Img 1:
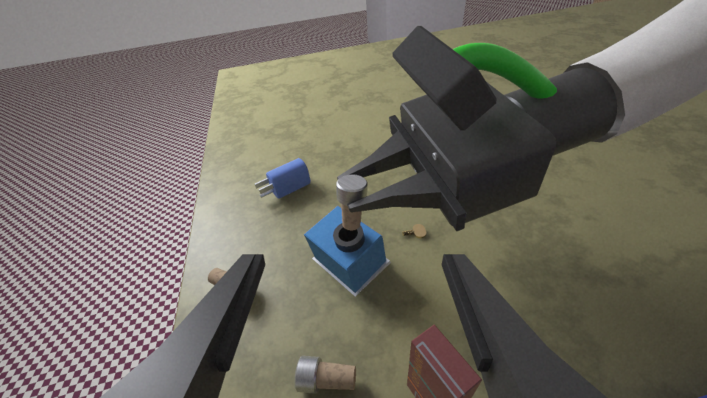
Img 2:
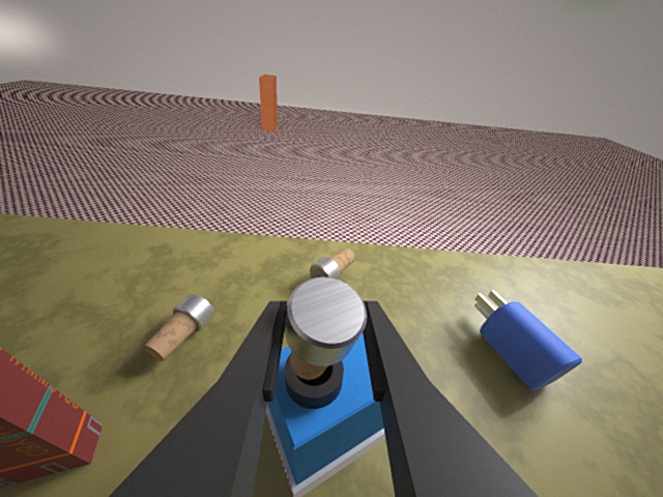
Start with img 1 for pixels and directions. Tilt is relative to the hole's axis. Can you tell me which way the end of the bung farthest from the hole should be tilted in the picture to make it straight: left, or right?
Left
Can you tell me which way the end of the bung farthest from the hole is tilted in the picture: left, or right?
Right
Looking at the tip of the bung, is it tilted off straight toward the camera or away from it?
Toward
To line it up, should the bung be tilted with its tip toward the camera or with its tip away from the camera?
Tilt it 9° with its tip away from the camera.
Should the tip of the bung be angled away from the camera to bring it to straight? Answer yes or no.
yes
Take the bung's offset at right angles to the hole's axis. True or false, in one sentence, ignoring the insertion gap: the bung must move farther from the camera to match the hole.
True, it must move farther from the camera.
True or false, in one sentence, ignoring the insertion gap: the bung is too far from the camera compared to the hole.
False, it is not too far from the camera.
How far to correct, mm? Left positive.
4.6 mm
